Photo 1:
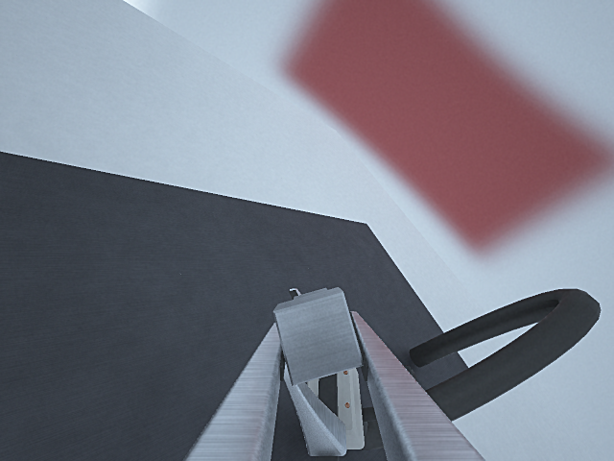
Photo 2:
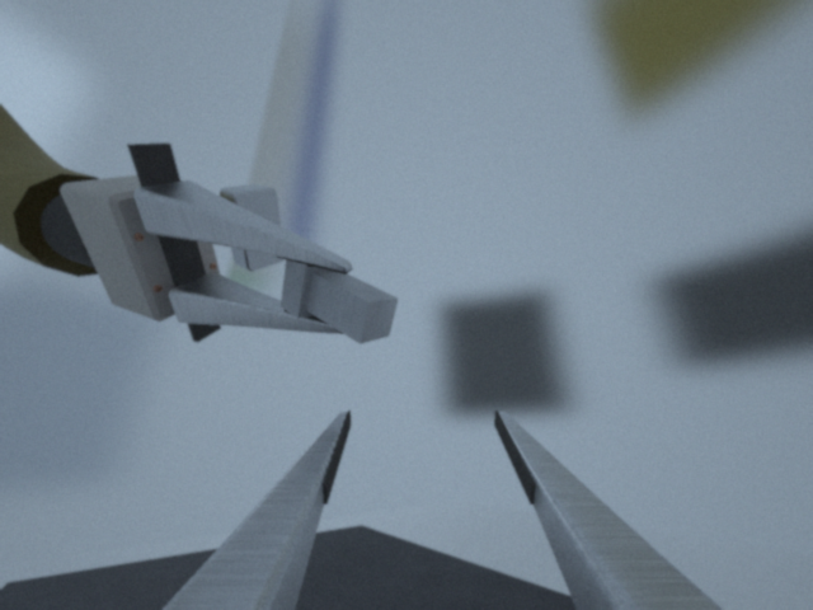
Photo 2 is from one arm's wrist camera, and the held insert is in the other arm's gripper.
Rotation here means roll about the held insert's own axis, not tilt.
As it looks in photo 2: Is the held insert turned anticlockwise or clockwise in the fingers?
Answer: Clockwise

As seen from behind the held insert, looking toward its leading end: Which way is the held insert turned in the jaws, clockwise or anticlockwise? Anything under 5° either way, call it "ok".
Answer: Anticlockwise
